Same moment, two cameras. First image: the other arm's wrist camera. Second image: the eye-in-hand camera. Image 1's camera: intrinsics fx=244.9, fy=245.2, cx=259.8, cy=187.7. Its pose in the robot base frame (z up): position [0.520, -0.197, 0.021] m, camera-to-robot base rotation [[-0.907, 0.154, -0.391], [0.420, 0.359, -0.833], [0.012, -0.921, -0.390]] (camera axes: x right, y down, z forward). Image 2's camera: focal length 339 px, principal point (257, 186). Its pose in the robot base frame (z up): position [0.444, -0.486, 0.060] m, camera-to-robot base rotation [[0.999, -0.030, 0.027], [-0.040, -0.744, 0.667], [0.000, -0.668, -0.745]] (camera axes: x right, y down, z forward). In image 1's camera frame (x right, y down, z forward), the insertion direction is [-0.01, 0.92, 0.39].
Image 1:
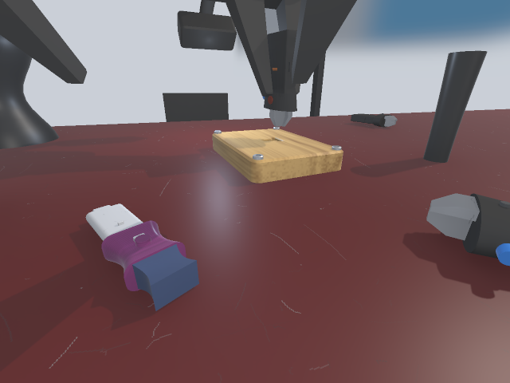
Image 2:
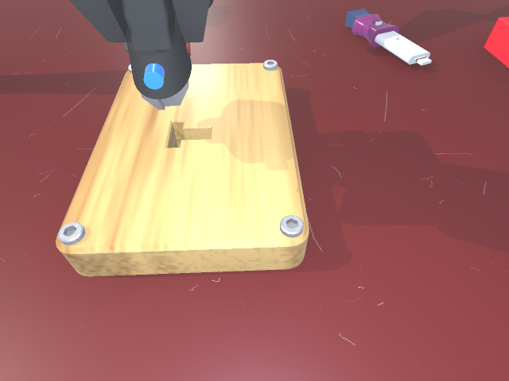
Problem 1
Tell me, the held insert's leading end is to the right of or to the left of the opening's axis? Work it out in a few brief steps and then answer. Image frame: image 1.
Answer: Leading end at (278, 125), opening at (271, 139)
Gap along the axis ≈ 11.6 mm
Pushed straight in, it lands at (278, 139)
Its miss has a component of 7.3 px to the right
Scale that way ≈ 1.17 px/mm
Offset = 7.3 / 1.17 = 6.2 mm
Answer: right
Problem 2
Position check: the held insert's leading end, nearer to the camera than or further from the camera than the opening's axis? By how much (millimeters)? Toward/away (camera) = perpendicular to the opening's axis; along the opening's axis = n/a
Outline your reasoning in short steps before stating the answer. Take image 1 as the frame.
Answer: Image 1: leading end at (278, 125), opening at (271, 139)
Image 2: leading end at (169, 103), opening at (189, 132)
Let g be the gap along the axis, d the offset away from image 1's camera, and s the offset to the right in image 1
s ≈ 6.2 mm
In image 1 it looks 11.4 mm out along the axis: 0.98 g + 0.2 d = 11.4
In image 2 it looks -5.1 mm across the axis (right is positive): -0.65 d - 0.76 s = -5.1
Solving: g = 11.5 mm, d = 0.6 mm
Answer: 0.6 mm further
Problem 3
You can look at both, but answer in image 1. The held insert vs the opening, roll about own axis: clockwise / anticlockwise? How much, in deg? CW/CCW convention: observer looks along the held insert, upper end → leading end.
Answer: 6° anticlockwise
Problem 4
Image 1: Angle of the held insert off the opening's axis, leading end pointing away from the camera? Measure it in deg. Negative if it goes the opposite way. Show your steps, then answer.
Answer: If it were straight, the held insert would be seen about 81° from end-on
It's seen about 79° from end-on
Its upper end leans 81 - 79 = 2° nearer to the camera, so its leading end points further from the camera
Answer: 2
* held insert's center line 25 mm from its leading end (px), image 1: (280, 94)
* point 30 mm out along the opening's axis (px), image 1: (272, 102)
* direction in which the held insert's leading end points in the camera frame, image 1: [0.00, 0.91, 0.42]
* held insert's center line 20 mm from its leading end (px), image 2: (159, 49)
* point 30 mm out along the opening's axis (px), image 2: (175, 58)
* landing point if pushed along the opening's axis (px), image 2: (175, 129)
